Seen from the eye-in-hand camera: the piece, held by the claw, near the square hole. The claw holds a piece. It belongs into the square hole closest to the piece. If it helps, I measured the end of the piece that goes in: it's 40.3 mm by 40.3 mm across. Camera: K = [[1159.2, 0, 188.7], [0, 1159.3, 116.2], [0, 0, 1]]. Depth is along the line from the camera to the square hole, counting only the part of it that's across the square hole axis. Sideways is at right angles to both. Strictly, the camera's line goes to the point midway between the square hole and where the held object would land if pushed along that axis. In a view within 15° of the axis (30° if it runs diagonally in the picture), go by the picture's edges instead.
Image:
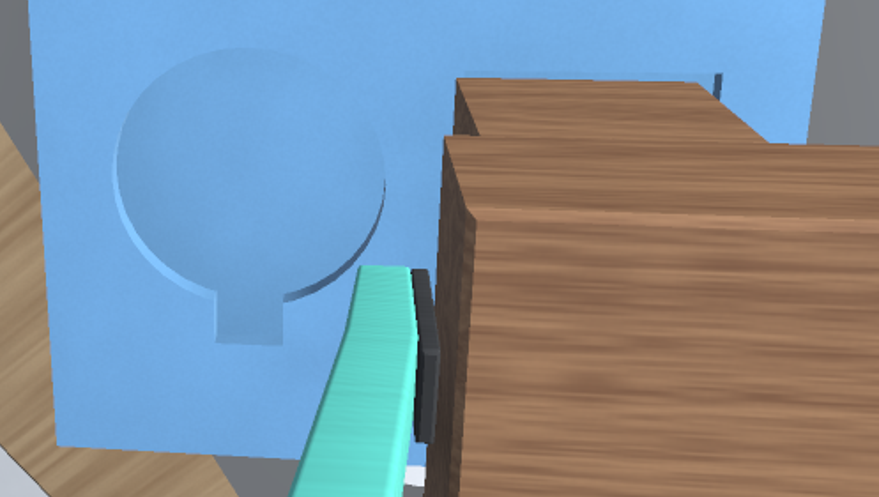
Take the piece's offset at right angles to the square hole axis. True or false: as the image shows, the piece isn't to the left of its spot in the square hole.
False
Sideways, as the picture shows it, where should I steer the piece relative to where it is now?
Further right
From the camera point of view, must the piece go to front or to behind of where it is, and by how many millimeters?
To behind, 4 mm
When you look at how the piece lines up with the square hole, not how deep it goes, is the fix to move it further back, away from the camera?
Yes
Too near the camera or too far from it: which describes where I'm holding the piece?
Too near the camera.
